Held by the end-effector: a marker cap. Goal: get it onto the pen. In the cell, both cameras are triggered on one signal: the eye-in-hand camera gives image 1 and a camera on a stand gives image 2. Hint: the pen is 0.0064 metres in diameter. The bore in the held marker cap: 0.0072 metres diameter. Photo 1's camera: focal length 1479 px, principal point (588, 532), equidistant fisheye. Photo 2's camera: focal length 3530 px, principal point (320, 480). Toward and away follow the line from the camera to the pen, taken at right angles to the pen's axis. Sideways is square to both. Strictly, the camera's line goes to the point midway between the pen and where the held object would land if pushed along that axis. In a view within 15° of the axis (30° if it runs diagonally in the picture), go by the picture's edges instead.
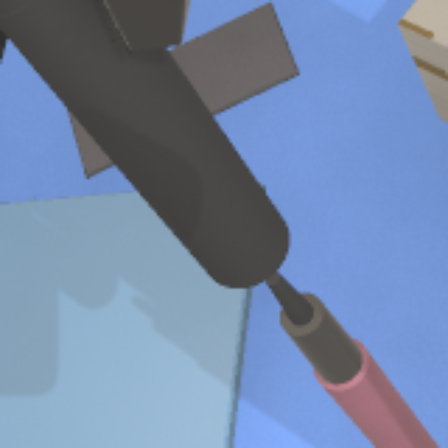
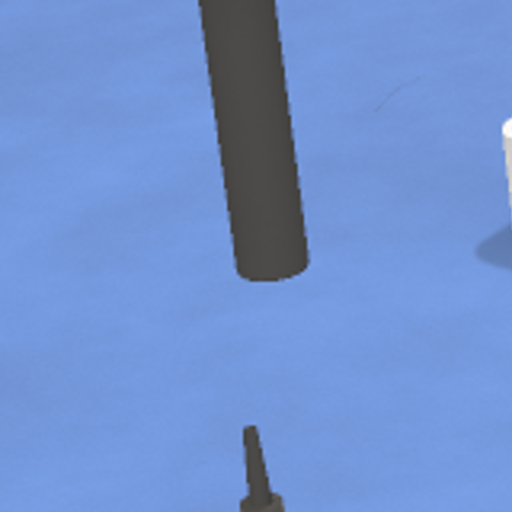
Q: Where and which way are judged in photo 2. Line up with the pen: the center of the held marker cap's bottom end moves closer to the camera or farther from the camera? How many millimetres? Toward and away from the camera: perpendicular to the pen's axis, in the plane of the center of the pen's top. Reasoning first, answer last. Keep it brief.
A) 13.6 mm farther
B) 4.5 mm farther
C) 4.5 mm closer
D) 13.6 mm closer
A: Photo 2: lower end at (273, 268), pen at (249, 429)
Photo 1: lower end at (246, 247), pen at (272, 277)
Let g be the gap along the axis, d the offset away from photo 2's camera, and s the offset to the right in photo 2
s ≈ 6.1 mm
In photo 2 it looks 19.9 mm out along the axis: 0.91 g + 0.43 d = 19.9
In photo 1 it looks -0.2 mm across the axis (right is positive): 0.79 d - 0.61 s = -0.2
Solving: g = 19.8 mm, d = 4.5 mm
So: C
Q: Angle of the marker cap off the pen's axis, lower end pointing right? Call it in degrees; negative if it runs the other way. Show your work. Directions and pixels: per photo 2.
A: Lower end at (273, 268)
30 mm back along its center line: (243, 46)
If it were straight, that would be at (240, 47)
The difference has a component of 2.7 px right
At about 8.03 px/mm, that's 2.7 / 8.03 = 0.3 mm
Its upper end leans asin(0.3 / 30) = 1° that way, so its lower end points left
So: -1
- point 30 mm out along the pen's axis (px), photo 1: (173, 152)
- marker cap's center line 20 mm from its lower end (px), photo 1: (175, 154)
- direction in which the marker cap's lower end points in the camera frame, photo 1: [0.12, 0.25, 0.96]
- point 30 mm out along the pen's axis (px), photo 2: (216, 215)
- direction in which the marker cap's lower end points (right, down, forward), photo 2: [0.12, 0.90, 0.42]
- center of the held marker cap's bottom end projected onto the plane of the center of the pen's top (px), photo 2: (293, 407)
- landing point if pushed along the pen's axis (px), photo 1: (306, 322)
